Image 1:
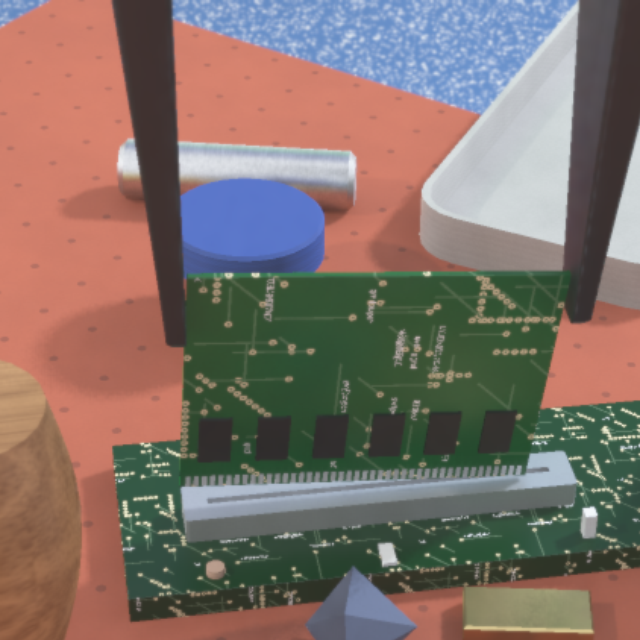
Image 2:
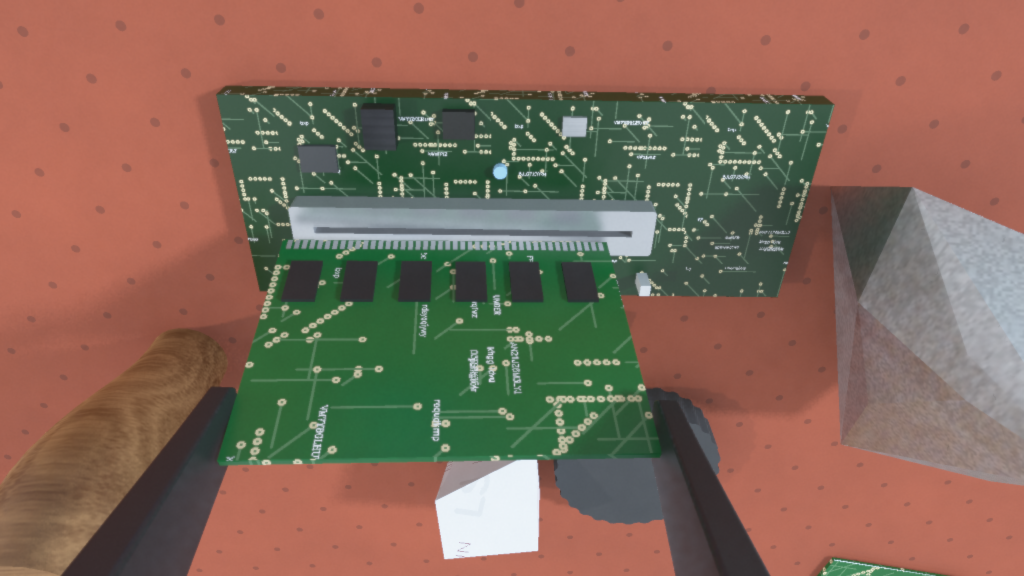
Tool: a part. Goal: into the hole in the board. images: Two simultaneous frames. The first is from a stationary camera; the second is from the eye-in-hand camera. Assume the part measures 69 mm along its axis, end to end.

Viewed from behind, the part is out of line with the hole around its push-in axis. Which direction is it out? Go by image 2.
Clockwise
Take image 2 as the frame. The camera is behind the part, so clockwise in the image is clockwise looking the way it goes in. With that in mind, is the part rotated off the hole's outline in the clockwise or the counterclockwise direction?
It's rotated off in the clockwise direction.
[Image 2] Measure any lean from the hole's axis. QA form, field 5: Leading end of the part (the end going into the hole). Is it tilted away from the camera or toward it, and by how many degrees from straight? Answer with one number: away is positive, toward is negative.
-9°
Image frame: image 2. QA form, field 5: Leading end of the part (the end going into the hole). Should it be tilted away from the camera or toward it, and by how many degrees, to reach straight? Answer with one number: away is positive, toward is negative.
9°
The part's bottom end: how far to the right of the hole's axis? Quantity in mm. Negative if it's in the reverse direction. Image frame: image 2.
-7
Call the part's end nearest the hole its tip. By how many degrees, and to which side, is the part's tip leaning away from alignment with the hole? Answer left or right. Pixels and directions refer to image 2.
4 degrees, left
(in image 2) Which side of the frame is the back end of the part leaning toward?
Right
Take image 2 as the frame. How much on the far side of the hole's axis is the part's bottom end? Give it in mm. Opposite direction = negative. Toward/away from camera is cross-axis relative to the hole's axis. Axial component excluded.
+2
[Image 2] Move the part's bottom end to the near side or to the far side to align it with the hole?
Near side
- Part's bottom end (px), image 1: (355, 479)
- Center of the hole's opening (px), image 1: (381, 484)
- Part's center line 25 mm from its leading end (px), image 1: (365, 409)
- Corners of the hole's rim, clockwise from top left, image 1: (214, 497), (541, 467), (542, 472), (215, 502)
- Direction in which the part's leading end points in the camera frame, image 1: [-0.15, 0.69, 0.71]
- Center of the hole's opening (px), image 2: (473, 232)
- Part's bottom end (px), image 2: (448, 242)
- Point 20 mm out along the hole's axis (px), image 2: (471, 270)
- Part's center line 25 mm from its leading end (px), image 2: (447, 306)
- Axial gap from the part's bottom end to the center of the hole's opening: 4 mm
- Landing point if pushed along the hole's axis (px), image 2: (448, 236)
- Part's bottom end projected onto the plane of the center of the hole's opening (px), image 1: (355, 490)
